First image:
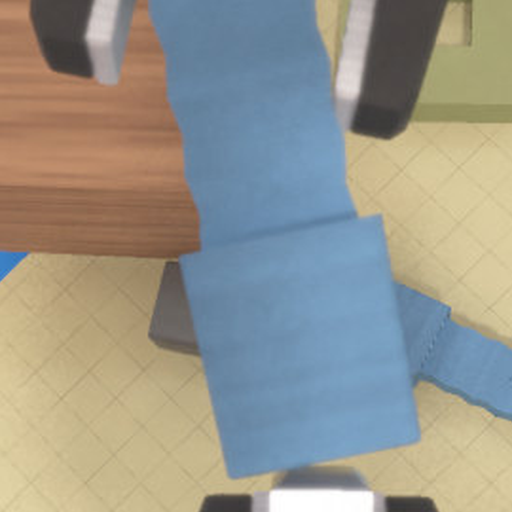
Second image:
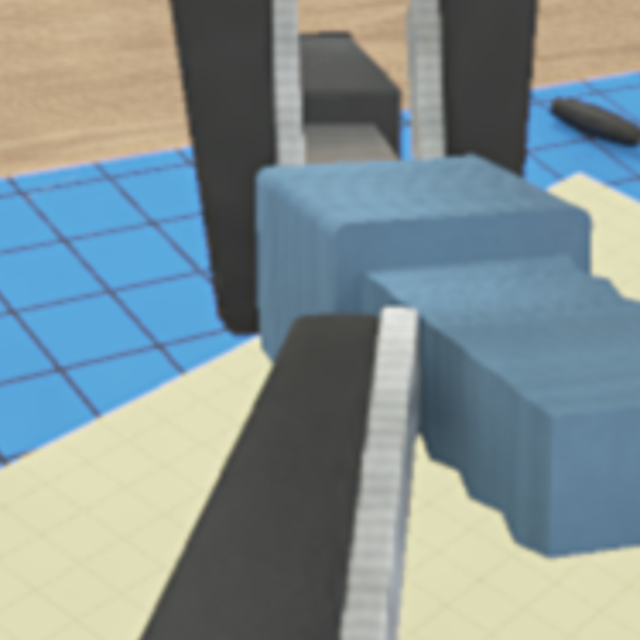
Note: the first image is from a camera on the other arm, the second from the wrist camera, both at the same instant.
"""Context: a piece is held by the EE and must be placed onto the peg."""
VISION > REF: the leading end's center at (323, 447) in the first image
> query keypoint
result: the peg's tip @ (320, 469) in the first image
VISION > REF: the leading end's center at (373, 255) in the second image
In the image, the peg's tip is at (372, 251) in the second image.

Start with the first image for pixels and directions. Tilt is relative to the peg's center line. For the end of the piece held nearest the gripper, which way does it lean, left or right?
left
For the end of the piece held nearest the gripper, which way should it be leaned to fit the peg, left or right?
right
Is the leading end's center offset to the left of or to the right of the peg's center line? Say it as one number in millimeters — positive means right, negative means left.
0
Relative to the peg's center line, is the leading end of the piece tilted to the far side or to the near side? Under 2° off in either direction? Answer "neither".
neither
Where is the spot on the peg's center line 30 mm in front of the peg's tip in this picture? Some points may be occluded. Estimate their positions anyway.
(326, 165)
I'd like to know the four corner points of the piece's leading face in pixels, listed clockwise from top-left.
(237, 452), (406, 418), (423, 442), (227, 481)
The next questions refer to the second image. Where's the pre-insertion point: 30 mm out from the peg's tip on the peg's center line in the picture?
(414, 342)
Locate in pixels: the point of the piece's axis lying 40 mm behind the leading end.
(571, 401)
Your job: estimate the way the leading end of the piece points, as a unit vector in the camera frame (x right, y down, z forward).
[-0.36, -0.26, 0.89]
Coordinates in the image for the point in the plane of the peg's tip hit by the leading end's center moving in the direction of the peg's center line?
(370, 249)
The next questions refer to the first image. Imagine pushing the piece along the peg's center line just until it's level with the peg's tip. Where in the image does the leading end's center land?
(322, 469)
